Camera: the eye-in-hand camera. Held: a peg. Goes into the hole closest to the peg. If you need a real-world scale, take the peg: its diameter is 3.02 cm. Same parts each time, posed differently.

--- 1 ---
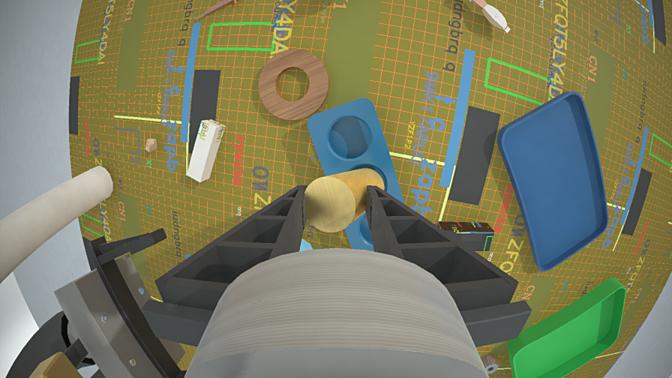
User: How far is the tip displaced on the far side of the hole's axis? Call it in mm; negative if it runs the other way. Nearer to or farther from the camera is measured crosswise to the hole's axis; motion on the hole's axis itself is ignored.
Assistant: 0

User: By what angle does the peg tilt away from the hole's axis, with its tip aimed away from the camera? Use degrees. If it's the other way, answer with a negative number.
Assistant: +7
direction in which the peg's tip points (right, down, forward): [0.34, -0.12, 0.93]

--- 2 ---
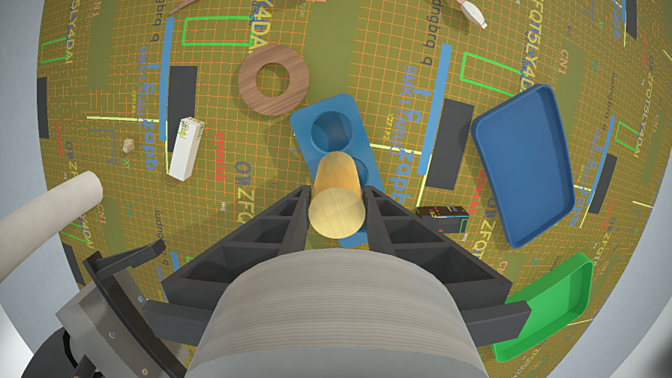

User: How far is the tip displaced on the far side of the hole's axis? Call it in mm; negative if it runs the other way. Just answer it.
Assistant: -11

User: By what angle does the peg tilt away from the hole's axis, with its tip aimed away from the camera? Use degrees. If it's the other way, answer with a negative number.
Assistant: 0
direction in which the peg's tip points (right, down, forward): [-0.01, -0.36, 0.93]

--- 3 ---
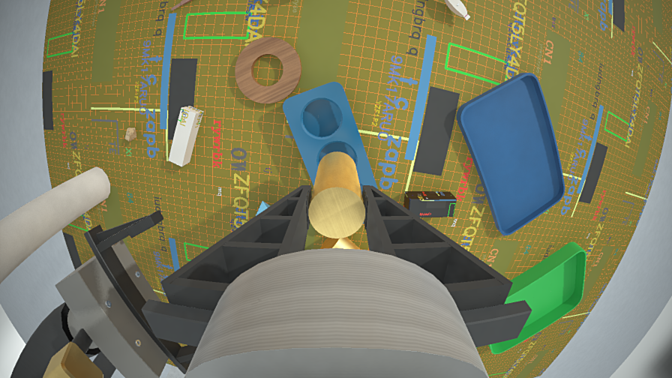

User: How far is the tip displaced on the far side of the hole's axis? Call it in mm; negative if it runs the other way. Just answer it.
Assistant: 0

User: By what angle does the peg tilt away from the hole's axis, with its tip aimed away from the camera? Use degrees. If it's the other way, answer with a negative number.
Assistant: 0
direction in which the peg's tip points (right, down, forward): [-0.01, -0.35, 0.94]

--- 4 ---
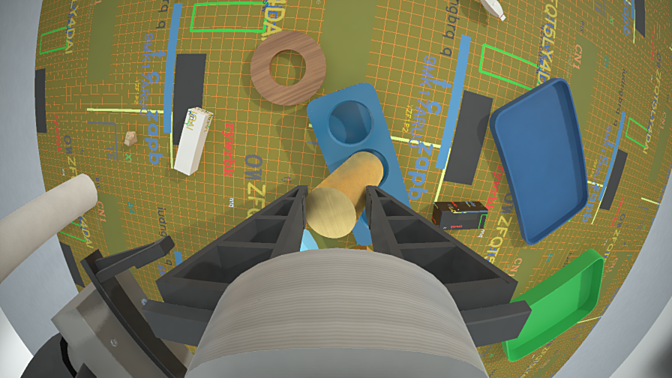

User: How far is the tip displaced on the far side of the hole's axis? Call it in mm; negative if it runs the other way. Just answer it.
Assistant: -2
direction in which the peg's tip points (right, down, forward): [0.32, -0.35, 0.88]

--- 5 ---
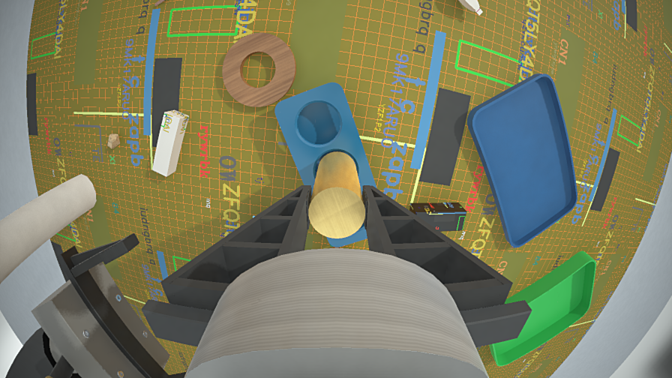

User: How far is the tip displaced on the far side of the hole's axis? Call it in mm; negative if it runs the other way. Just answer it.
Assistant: -1

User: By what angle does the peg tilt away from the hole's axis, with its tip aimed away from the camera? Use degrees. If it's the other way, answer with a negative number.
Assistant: 0
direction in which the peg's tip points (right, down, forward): [-0.01, -0.35, 0.94]

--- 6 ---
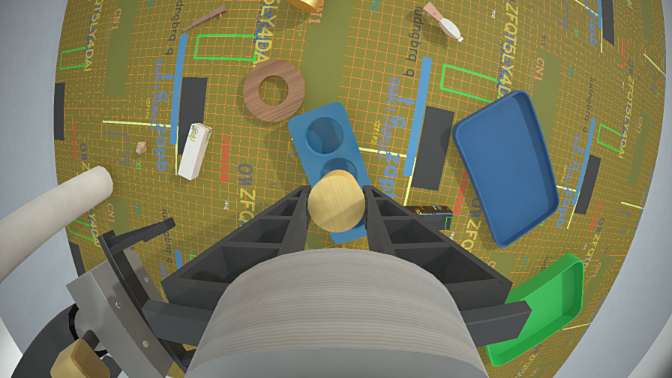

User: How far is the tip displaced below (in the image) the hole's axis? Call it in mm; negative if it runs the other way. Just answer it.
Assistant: 0

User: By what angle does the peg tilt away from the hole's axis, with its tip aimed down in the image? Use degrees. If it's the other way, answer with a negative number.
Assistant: +10
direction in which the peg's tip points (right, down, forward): [0.01, -0.10, 0.99]
